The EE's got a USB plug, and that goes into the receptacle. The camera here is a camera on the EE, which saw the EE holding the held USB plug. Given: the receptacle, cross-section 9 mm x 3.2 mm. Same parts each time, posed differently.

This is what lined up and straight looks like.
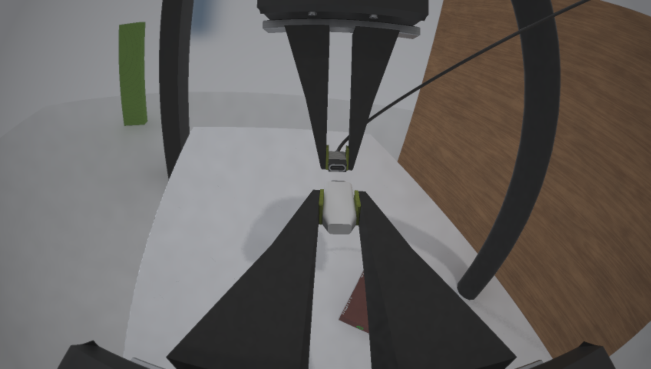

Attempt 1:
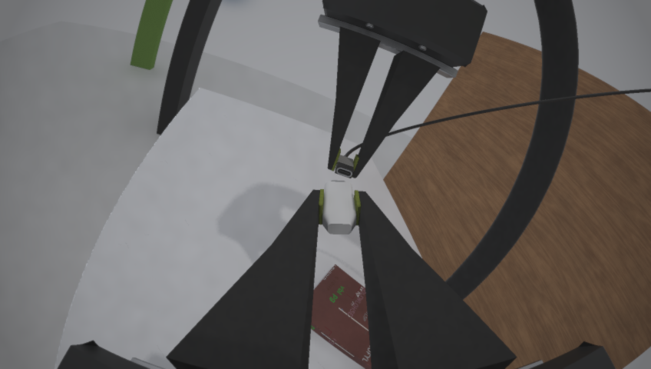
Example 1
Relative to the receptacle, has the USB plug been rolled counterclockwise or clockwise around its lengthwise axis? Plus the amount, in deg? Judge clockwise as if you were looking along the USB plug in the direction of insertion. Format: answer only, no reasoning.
counterclockwise, 17°
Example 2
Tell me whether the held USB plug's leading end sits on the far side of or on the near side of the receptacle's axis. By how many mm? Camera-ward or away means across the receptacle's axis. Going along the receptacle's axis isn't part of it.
near side, 5 mm
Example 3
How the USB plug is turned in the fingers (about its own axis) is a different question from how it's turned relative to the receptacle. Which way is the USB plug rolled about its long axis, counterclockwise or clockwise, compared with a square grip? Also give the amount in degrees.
0°
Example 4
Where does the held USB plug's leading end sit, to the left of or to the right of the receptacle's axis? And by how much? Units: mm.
left, 3 mm
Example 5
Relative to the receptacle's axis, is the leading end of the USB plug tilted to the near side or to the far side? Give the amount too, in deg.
near side, 1°
